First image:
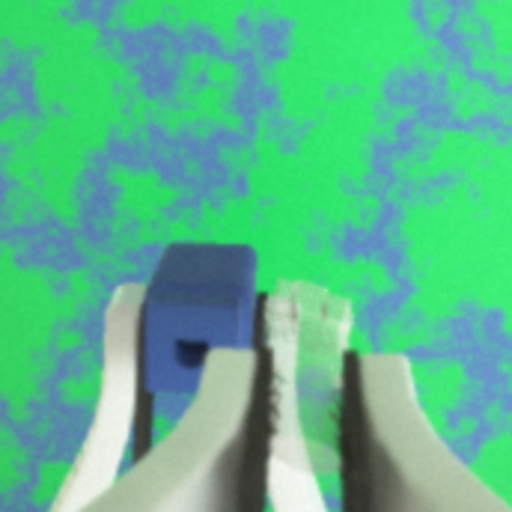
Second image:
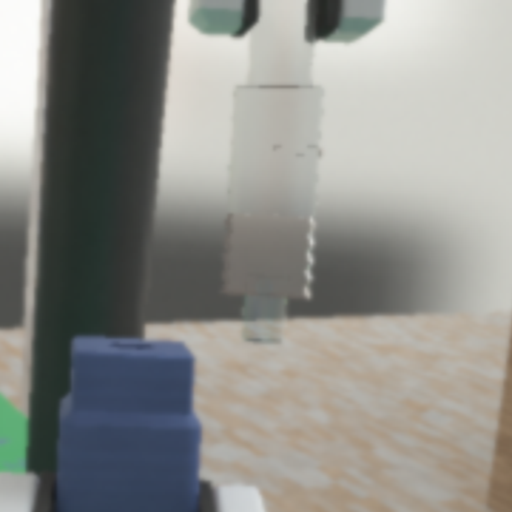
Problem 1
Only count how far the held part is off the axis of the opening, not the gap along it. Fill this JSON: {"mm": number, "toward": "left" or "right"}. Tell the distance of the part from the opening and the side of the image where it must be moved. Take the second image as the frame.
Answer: {"mm": 20.4, "toward": "left"}
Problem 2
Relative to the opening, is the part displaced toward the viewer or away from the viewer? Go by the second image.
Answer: Away from the viewer
